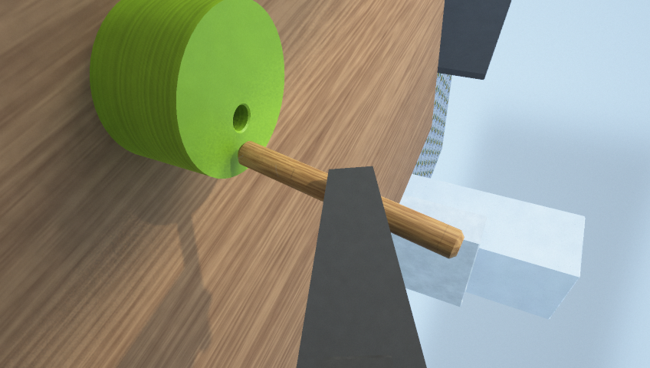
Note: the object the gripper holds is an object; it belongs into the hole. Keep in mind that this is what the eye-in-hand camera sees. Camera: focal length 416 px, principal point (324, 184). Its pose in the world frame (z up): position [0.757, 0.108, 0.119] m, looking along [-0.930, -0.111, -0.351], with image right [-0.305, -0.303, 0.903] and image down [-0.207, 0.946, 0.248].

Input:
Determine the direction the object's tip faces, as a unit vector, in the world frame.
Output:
[0.02, -0.13, -0.99]
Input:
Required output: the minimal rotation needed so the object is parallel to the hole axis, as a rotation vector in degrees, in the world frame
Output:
[8, 1, 0]
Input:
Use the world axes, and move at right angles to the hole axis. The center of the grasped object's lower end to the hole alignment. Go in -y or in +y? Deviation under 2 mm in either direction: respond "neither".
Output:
-y
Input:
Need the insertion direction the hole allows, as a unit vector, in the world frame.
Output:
[0.00, 0.00, -1.00]
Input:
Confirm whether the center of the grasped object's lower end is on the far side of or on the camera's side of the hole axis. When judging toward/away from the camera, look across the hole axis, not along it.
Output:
Far side
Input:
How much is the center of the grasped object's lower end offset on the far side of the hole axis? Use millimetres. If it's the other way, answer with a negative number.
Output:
1.2
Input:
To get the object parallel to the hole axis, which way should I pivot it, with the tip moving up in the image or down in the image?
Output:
Down
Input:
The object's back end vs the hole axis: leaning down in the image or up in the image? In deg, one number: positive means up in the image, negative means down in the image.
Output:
-8
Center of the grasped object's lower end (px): (243, 151)
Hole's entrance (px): (241, 118)
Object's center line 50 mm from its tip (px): (368, 206)
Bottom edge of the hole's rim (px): (238, 131)
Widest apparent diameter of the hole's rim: 27 px
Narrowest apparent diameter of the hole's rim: 15 px
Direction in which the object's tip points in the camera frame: [-0.86, -0.37, 0.35]
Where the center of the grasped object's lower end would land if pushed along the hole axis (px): (236, 149)
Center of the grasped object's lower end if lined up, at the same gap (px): (248, 119)
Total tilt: 8°
